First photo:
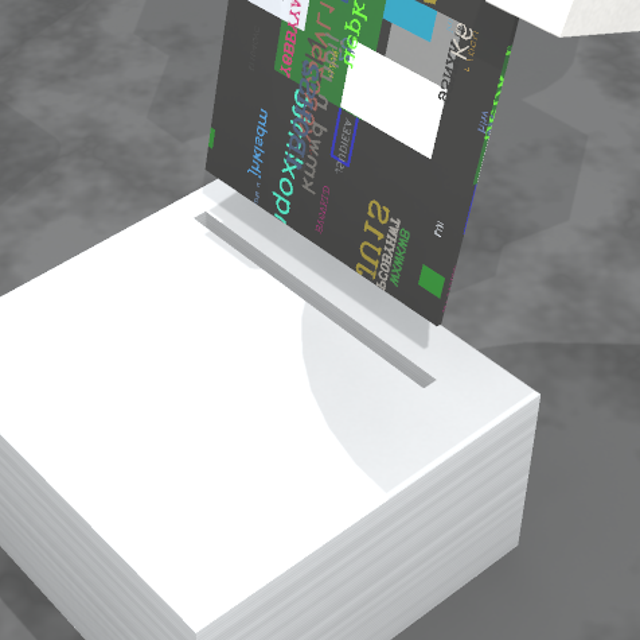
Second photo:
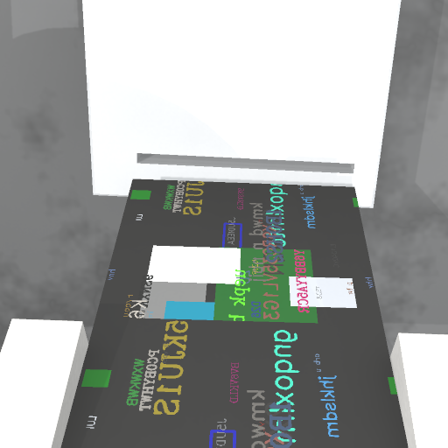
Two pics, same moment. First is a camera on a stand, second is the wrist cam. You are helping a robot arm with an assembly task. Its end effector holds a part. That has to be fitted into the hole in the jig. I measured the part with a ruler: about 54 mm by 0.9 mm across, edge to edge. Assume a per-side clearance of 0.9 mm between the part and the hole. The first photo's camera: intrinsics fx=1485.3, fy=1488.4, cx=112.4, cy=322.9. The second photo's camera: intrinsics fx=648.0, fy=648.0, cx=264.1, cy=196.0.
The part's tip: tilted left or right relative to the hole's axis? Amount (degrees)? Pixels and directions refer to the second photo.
1° left
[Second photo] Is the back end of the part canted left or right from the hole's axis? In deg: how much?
1° right
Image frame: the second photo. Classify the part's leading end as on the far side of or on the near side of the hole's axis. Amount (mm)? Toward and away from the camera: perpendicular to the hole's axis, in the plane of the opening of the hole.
2 mm to the far side
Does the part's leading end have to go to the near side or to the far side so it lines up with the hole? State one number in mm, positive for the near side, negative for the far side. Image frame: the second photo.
2
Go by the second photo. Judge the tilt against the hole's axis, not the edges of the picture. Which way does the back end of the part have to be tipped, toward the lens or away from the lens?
Toward the lens
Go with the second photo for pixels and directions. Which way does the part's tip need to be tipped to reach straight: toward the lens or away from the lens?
Away from the lens, by 13°.
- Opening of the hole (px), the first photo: (306,293)
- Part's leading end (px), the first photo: (314,242)
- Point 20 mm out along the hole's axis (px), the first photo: (306,197)
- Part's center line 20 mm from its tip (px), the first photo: (335,130)
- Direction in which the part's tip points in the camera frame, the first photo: [-0.09, 0.82, 0.56]
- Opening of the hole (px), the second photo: (246,163)
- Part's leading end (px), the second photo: (244,183)
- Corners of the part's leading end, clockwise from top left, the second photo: (138,178), (348,186), (348,189), (138,181)
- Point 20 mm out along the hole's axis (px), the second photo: (244,194)
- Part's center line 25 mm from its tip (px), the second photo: (242,252)
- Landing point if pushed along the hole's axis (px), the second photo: (245,169)
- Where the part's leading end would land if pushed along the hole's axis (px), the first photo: (314,289)
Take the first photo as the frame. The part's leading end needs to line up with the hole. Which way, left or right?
Left
